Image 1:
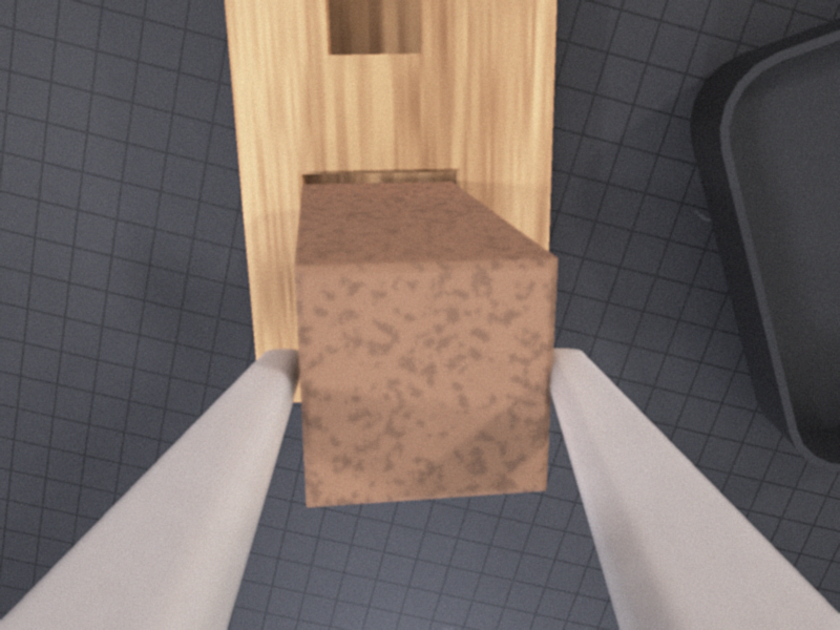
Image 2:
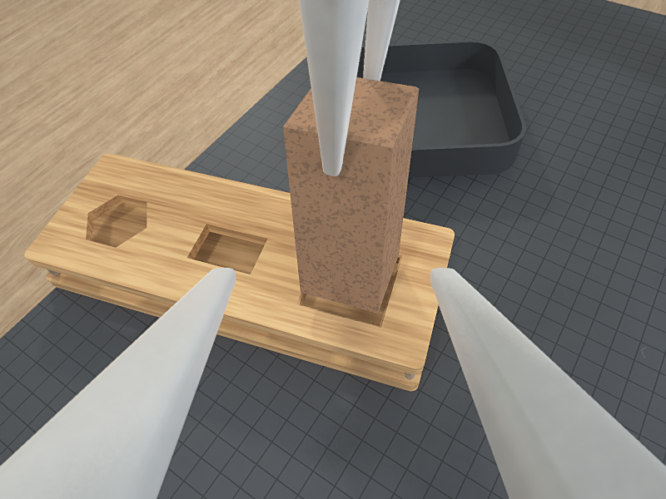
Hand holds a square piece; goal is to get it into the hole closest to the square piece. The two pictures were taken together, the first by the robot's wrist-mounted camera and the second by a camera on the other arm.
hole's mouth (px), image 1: (381, 249)
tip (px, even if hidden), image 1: (379, 255)
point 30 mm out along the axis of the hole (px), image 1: (374, 276)
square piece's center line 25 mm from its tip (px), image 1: (387, 277)
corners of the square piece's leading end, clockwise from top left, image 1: (307, 188), (446, 185), (445, 318), (313, 323)
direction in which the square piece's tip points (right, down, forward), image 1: [-0.13, -0.29, 0.95]
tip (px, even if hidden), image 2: (351, 274)
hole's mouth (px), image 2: (350, 279)
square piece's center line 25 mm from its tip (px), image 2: (351, 240)
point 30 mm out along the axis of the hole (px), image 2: (349, 246)
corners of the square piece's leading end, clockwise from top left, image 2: (328, 240), (395, 256), (376, 312), (303, 292)
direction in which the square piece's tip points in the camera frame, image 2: [0.02, 0.67, 0.74]
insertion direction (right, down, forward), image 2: [0.05, 0.57, 0.82]
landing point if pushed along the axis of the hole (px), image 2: (351, 280)
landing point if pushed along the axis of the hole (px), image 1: (380, 250)
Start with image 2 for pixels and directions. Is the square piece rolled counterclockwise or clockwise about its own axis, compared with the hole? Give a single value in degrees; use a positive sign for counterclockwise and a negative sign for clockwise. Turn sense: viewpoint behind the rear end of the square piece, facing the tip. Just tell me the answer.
-1
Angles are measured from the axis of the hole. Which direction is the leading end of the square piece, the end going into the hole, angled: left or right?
left
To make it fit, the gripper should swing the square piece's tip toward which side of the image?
Right
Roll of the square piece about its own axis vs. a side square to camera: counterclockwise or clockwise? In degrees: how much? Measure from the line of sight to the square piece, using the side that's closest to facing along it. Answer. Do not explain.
17° clockwise
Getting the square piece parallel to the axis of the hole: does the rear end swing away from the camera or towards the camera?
towards
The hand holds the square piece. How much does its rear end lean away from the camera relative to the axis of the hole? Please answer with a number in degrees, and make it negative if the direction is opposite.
8
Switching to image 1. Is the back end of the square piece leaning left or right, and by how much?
Right, 8°
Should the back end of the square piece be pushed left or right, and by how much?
Left, 8°
